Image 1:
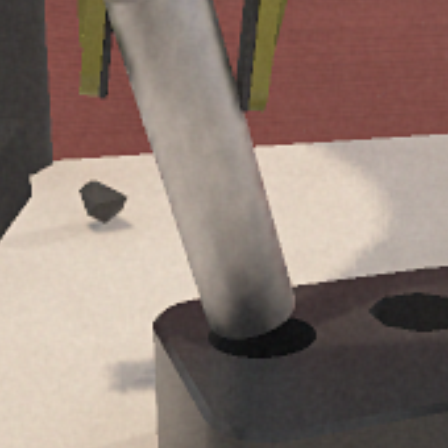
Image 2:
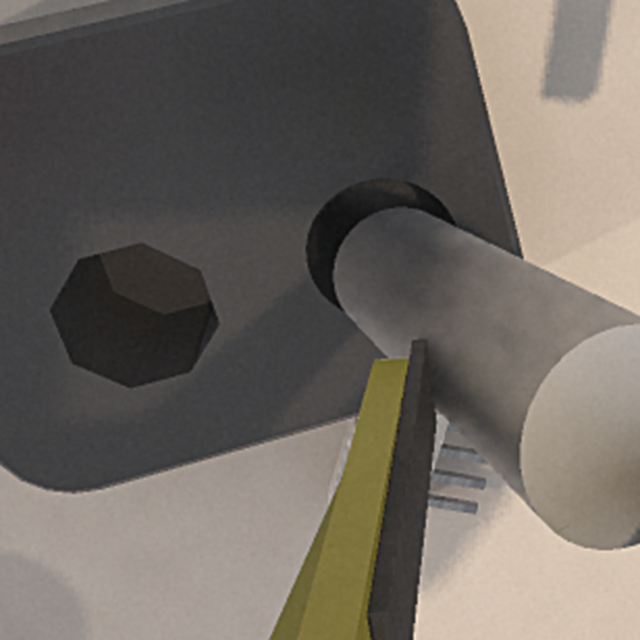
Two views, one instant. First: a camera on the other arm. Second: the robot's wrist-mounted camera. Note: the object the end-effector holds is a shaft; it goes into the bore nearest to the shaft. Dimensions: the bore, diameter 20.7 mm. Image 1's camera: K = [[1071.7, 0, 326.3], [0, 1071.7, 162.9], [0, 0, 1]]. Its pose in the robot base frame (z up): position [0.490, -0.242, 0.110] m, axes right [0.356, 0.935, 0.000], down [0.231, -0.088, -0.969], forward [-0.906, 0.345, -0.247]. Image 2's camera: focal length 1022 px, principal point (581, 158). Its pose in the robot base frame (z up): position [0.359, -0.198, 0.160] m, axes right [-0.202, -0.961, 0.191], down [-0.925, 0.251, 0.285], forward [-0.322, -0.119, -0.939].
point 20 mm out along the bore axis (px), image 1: (260, 235)
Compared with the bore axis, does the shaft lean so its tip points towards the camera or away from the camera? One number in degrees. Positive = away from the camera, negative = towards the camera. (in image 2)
11
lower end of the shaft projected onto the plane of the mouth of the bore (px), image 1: (252, 333)
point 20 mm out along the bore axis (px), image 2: (385, 313)
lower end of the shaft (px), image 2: (398, 271)
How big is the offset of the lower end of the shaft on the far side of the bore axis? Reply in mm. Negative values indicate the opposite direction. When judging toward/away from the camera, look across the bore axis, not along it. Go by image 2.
1.2
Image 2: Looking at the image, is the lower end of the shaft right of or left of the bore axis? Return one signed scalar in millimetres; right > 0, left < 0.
1.8
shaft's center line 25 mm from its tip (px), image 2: (457, 314)
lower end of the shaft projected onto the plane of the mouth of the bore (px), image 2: (397, 258)
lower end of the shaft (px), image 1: (251, 310)
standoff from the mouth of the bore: 4.6 mm
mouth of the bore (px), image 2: (384, 250)
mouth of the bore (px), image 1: (262, 335)
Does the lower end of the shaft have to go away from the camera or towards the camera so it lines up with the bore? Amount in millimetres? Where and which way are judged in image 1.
1.1 mm towards
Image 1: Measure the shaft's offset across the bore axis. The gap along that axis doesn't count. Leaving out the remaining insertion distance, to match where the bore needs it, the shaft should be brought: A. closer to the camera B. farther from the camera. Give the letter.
A
